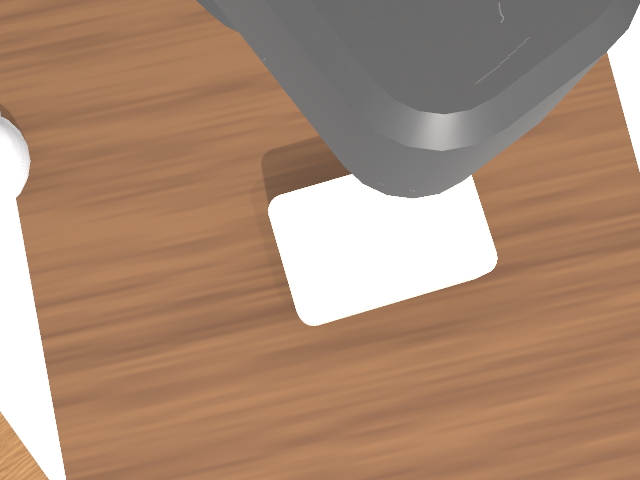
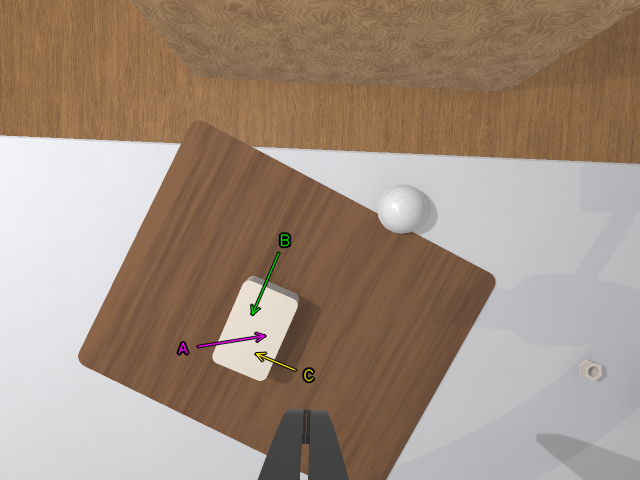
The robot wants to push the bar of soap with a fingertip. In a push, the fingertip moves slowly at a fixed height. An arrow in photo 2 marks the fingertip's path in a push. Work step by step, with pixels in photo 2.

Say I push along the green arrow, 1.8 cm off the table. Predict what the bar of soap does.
Center of mass: (256, 327)
Path: (278, 253) to (252, 314)
Looking along the push, its line passes 0.8 cm right of the center of mass.
Pushing on the right turns it counterclockwise.
Answer: It slides, and turns counterclockwise by about 20° (seen from above).
